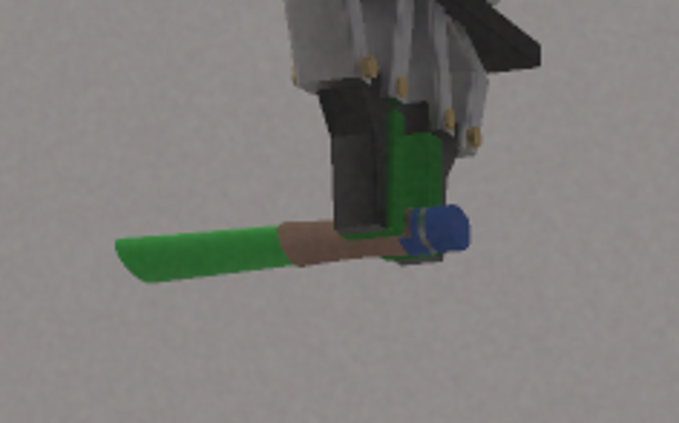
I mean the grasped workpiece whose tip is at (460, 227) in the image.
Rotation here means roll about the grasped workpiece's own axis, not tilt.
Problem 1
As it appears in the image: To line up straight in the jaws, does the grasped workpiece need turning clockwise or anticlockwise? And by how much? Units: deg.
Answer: 12° anticlockwise
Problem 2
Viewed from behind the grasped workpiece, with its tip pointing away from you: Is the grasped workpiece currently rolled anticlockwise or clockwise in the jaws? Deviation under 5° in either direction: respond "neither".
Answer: anticlockwise
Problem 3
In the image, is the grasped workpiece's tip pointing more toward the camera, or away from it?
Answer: toward
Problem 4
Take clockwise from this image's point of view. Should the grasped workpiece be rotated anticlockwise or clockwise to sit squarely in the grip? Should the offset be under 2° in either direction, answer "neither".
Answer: anticlockwise
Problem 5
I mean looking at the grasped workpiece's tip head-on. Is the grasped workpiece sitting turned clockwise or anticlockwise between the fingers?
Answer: clockwise
